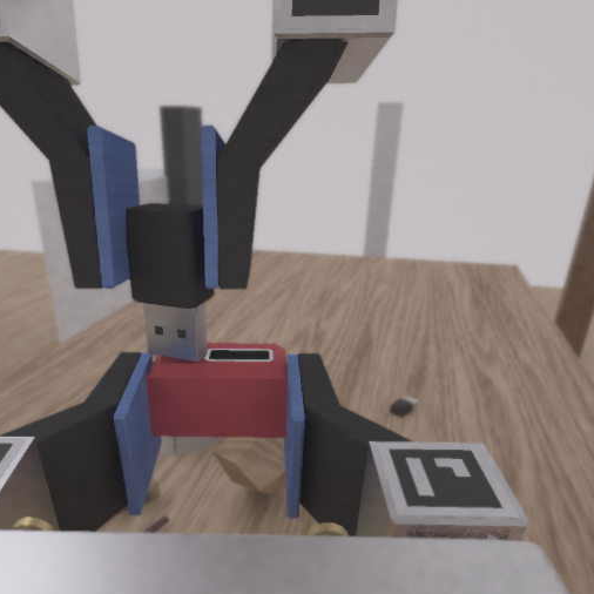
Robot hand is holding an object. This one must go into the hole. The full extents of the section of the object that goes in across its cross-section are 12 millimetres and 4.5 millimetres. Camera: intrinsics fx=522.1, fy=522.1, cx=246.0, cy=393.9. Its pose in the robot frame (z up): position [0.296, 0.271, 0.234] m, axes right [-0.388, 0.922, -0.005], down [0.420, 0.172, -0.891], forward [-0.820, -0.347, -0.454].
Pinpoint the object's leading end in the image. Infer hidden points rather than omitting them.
[177, 354]
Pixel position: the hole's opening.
[239, 355]
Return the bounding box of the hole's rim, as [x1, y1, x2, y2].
[208, 350, 269, 360]
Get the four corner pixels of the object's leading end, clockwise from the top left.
[147, 354], [158, 346], [208, 354], [198, 362]
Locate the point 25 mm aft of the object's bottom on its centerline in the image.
[169, 231]
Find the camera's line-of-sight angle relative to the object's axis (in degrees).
67.6°
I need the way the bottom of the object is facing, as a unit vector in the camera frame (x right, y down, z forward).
[0.00, 0.89, 0.45]
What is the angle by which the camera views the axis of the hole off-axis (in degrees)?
67.3°
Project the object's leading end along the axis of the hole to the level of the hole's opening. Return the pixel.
[177, 358]
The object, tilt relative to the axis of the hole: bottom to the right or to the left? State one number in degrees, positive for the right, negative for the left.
-0.1
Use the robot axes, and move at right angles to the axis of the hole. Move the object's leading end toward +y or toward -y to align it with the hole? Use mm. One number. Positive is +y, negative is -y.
11.3
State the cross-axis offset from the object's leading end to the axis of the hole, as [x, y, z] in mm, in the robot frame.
[-6.6, 11.3, 0.0]
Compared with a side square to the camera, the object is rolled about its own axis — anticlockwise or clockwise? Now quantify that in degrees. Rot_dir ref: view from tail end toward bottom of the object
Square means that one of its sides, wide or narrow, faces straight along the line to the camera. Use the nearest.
clockwise, 30.8°
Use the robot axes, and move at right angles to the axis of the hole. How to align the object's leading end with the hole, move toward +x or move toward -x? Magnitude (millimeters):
-x, 6.6 mm
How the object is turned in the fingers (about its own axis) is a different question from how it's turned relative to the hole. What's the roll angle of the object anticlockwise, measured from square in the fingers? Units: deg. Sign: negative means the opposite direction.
-20.7
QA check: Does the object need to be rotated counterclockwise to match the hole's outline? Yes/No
Yes
